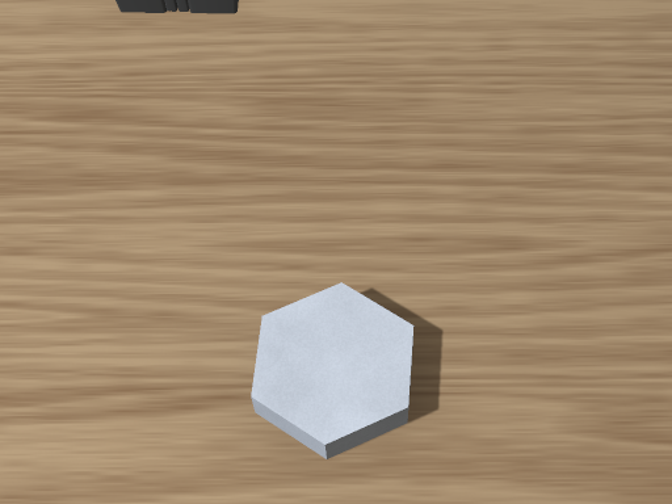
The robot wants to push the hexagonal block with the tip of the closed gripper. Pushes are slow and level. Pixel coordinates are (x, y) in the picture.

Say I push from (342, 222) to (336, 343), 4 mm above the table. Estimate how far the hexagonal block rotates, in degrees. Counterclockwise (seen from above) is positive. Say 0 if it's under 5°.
0
